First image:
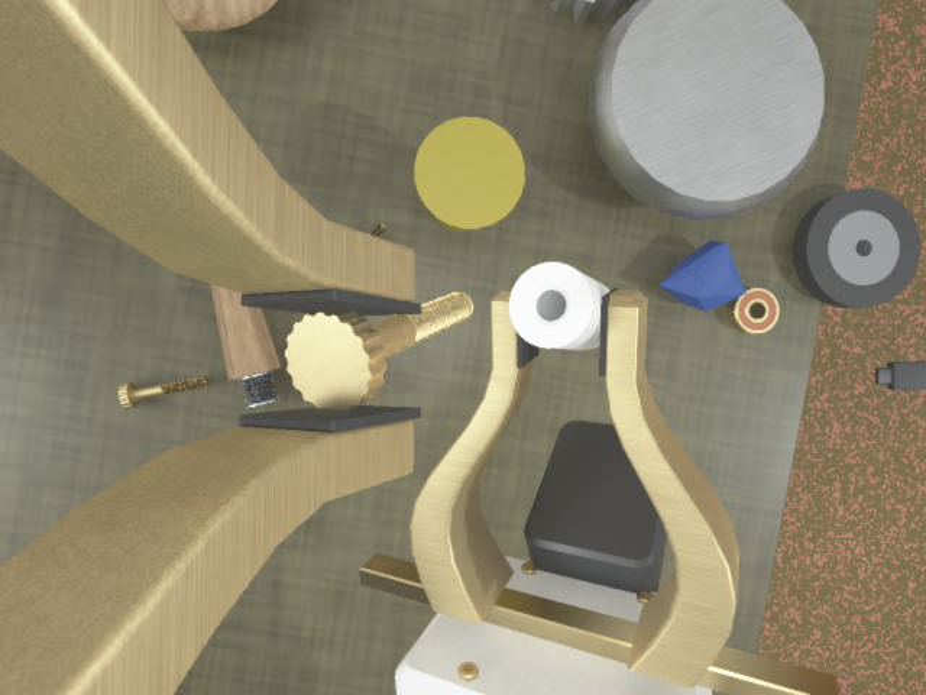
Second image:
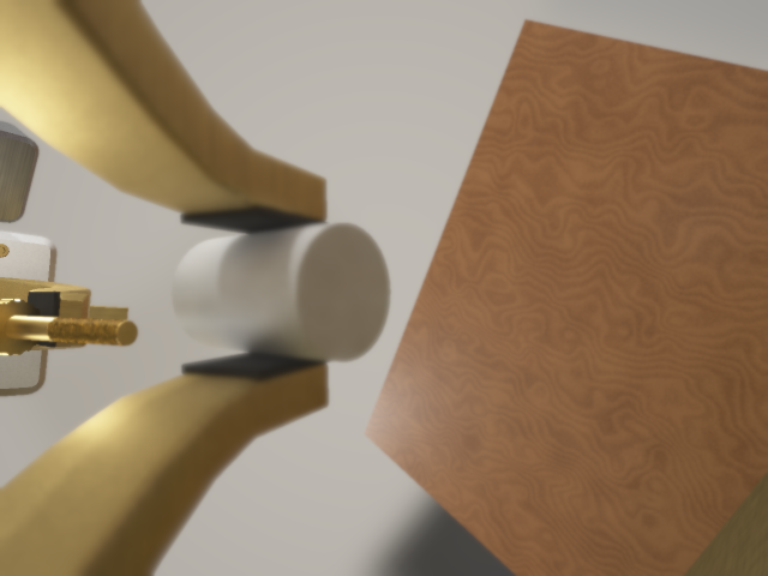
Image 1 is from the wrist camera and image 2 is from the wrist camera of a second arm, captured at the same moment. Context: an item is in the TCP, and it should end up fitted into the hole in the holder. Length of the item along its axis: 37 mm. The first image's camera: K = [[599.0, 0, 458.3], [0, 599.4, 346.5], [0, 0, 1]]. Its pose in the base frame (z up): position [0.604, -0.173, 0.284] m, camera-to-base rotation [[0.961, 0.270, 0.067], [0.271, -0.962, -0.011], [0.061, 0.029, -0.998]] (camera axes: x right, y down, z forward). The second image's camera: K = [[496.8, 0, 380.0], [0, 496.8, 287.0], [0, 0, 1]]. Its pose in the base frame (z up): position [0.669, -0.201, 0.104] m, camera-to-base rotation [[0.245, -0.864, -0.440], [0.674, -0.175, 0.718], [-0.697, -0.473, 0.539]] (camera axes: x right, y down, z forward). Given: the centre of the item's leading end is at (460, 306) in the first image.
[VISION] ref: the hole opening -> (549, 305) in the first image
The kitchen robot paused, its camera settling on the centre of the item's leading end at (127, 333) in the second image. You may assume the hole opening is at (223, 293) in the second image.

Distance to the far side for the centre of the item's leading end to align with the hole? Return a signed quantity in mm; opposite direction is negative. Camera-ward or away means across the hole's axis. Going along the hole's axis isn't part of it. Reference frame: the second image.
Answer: +2
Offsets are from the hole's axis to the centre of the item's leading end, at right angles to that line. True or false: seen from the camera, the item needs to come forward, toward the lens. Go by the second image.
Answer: False
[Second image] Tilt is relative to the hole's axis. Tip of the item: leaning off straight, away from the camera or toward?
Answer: Away
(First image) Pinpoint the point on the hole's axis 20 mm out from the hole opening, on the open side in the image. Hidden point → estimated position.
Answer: (515, 295)
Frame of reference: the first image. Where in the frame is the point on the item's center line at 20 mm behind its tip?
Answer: (400, 332)
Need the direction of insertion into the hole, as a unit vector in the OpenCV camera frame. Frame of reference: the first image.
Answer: [0.43, 0.02, 0.90]
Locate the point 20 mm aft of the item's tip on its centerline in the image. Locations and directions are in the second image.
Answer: (57, 329)
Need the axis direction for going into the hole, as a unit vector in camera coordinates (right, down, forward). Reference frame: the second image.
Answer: [0.78, -0.01, -0.62]
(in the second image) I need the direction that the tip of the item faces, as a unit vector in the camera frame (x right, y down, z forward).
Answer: [0.92, 0.00, -0.39]
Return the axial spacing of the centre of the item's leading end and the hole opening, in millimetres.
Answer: 27
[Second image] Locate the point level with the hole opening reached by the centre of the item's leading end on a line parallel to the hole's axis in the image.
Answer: (208, 340)
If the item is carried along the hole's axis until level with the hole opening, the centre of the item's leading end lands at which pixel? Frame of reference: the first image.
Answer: (514, 316)
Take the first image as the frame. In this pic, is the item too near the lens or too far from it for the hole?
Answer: Too far
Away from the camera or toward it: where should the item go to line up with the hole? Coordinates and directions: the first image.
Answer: Toward it
